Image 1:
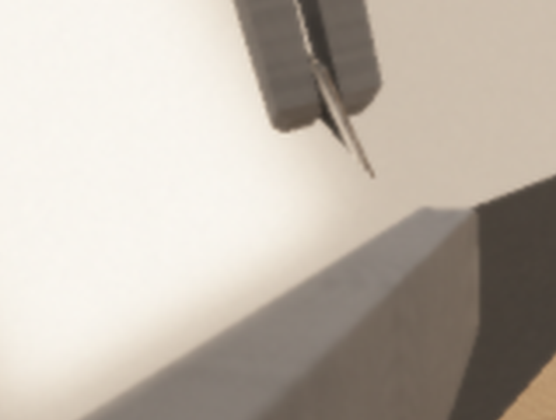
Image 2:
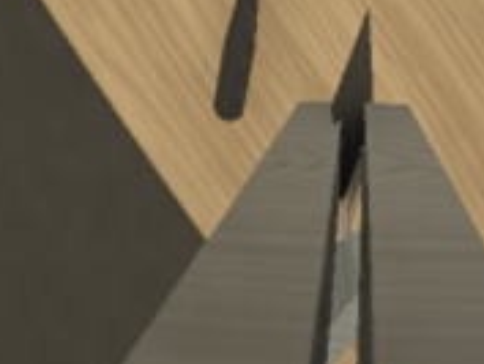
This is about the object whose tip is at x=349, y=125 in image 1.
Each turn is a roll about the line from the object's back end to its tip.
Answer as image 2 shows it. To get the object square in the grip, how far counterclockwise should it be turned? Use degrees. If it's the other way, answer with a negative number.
13
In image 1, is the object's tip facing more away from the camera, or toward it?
Toward
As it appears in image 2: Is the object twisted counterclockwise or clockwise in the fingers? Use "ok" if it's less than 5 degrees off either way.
Clockwise
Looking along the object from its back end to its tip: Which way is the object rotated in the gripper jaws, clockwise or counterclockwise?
Clockwise
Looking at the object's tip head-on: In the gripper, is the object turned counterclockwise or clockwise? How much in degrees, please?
Counterclockwise, 13 degrees
